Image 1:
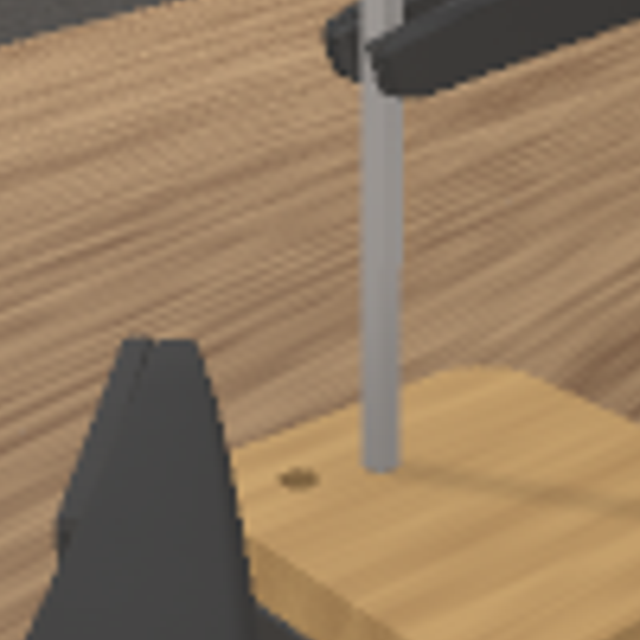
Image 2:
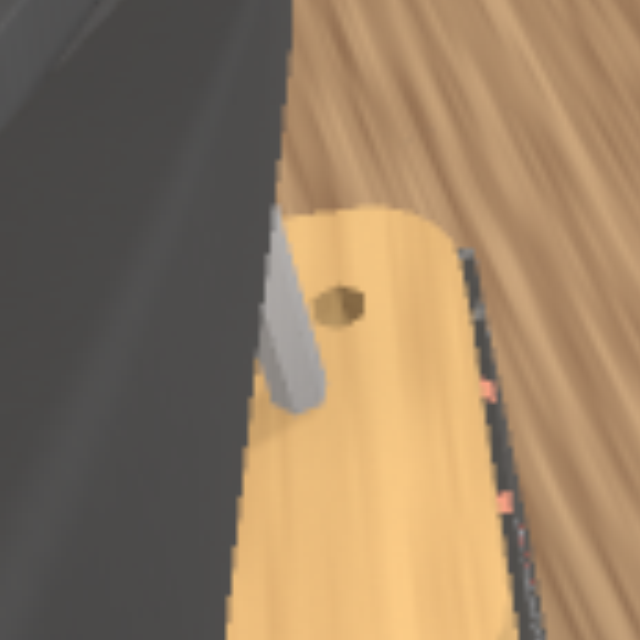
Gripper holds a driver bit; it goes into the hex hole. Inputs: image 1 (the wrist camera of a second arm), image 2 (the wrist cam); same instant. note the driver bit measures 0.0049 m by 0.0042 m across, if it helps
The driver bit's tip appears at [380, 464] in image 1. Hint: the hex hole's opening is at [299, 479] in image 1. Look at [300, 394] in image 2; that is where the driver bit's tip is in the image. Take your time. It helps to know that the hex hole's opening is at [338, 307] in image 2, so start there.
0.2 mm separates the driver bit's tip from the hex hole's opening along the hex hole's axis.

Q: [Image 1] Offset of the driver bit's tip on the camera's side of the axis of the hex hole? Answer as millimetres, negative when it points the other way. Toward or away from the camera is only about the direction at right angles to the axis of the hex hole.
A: -3
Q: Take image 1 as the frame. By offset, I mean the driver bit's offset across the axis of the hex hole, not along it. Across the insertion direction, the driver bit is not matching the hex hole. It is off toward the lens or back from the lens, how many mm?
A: Back from the lens, 3 mm.
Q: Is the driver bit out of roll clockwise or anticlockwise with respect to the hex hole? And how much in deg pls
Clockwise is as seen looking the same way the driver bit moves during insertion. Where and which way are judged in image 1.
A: 9.5° clockwise
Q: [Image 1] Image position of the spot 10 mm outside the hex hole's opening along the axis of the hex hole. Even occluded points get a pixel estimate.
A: [297, 401]
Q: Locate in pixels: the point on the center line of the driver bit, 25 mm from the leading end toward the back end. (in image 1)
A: [382, 264]
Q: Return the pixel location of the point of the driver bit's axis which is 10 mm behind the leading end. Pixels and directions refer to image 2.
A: [275, 313]
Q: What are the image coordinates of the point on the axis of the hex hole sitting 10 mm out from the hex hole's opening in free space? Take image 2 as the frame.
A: [316, 225]
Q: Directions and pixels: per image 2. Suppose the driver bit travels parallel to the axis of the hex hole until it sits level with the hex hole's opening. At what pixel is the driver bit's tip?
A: [300, 395]
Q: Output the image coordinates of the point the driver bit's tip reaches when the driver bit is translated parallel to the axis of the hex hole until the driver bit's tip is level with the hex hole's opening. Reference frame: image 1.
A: [380, 465]
